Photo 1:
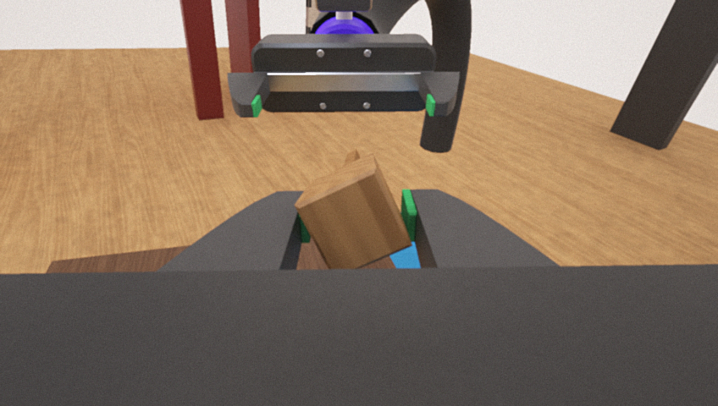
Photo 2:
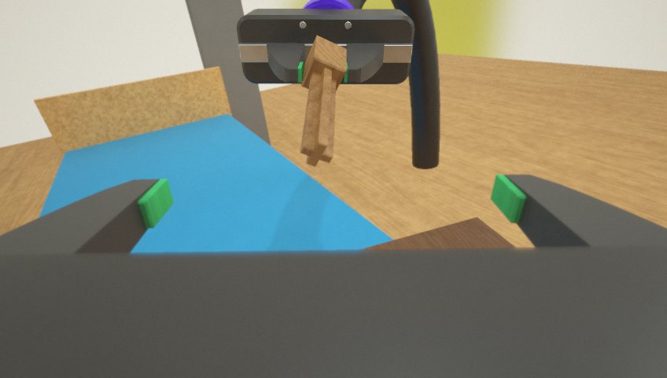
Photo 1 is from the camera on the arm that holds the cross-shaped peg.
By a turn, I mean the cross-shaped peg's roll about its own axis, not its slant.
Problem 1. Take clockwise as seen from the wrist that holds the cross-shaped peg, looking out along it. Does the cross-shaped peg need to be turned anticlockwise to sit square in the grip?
No

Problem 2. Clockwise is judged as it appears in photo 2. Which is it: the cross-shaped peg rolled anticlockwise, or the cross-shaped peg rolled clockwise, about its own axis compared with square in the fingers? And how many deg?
Clockwise, 25 degrees

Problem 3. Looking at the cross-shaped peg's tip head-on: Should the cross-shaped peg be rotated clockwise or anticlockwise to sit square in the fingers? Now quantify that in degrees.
Anticlockwise, 25 degrees

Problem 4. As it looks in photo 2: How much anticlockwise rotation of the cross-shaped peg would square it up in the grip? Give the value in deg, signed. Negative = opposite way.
25
